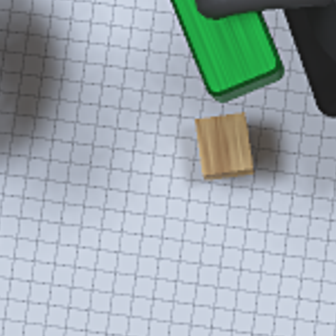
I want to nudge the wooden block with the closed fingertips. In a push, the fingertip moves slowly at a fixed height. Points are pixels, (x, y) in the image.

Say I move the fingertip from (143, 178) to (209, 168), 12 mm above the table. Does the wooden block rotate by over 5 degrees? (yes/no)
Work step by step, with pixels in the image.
In the image, it goes mostly right.
The center of mass is at (224, 147).
The push's line passes below the center of mass.
Pushing right, below the center of mass, turns it counterclockwise.
Answer: yes
